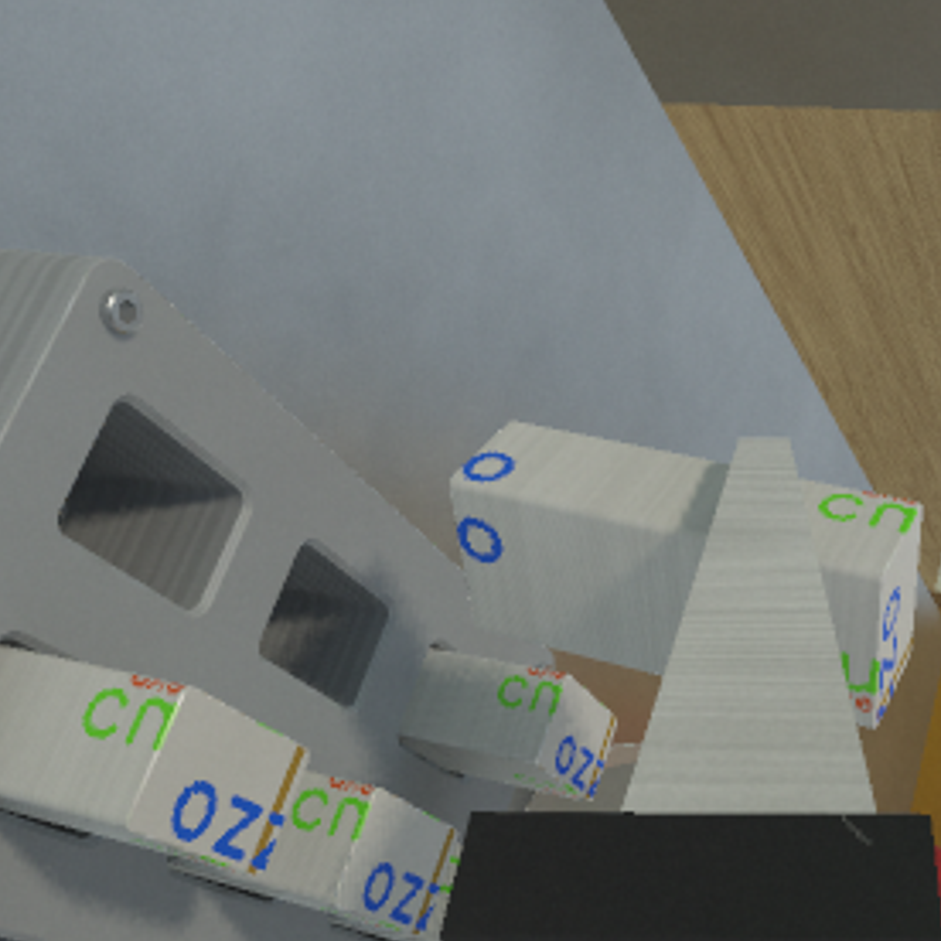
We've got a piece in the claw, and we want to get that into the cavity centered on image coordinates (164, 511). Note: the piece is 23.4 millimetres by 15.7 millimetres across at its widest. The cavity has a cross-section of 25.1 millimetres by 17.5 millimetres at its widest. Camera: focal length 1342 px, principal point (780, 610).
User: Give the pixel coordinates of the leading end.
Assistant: (493, 525)

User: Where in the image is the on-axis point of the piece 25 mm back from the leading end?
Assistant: (672, 566)

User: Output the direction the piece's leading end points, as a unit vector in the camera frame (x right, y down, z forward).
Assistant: [-0.94, -0.22, 0.28]

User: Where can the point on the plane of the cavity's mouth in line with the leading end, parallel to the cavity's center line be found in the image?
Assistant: (277, 493)

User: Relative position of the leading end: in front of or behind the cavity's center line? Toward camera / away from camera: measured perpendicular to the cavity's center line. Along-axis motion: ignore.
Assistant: Behind

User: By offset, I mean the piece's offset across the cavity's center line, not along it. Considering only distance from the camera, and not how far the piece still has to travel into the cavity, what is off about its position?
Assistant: It is too far from the camera

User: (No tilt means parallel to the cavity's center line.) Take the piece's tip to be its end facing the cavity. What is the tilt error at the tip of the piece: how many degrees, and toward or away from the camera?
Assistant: 3° toward the camera

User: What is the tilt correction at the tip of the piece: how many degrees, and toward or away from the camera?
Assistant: 3° away from the camera

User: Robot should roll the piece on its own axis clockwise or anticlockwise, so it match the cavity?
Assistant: anticlockwise

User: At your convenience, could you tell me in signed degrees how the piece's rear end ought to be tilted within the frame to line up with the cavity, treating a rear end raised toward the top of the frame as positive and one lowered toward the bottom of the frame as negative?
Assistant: +4°

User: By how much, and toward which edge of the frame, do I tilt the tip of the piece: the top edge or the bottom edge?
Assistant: 4° toward the bottom edge
